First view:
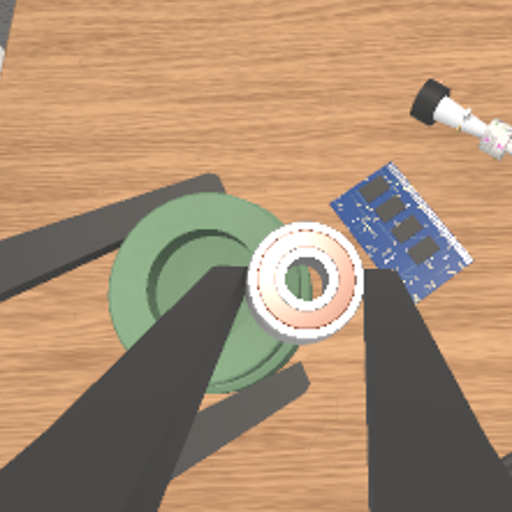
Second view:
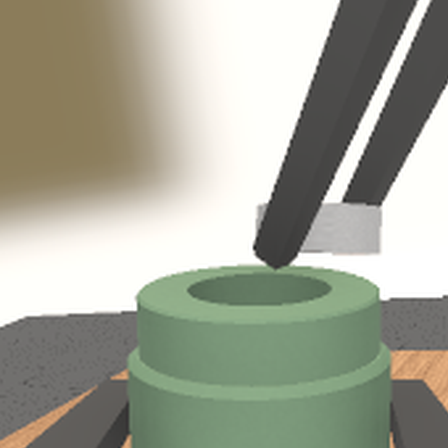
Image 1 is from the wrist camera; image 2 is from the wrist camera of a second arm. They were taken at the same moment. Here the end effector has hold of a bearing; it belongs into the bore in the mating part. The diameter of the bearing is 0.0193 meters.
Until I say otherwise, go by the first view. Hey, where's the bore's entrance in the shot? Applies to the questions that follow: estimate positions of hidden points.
(203, 284)
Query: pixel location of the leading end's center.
(301, 286)
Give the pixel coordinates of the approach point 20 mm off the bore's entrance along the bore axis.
(178, 267)
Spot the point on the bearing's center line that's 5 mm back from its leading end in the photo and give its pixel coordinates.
(305, 280)
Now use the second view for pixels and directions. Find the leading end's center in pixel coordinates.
(318, 252)
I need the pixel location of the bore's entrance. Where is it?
(259, 288)
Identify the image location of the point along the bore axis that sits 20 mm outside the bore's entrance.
(258, 141)
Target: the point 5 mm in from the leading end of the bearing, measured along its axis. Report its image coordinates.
(318, 220)
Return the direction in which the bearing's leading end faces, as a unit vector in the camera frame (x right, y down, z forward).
[-0.02, 1.00, -0.03]
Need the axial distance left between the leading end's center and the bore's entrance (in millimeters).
2.0 mm
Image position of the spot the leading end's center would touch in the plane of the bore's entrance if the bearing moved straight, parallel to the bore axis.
(318, 265)
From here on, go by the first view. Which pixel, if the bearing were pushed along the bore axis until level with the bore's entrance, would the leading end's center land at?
(302, 288)
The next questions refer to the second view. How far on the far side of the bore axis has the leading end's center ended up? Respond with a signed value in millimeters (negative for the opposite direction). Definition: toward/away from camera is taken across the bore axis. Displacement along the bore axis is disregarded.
14.9
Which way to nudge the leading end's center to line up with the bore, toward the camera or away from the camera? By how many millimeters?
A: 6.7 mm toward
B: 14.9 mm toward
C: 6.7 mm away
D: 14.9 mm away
B
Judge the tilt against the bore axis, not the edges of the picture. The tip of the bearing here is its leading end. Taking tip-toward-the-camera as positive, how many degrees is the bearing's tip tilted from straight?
11.2 degrees
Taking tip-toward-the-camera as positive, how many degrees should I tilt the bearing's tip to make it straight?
-11.2 degrees
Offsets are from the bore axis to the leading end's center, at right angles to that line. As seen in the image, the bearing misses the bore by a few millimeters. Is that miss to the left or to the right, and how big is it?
To the right, 8.4 mm
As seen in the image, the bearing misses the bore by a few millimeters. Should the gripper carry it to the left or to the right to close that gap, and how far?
To the left, 8.4 mm
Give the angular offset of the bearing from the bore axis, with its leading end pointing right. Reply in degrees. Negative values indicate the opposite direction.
-1.6
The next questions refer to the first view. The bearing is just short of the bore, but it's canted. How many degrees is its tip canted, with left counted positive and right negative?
+10.7°
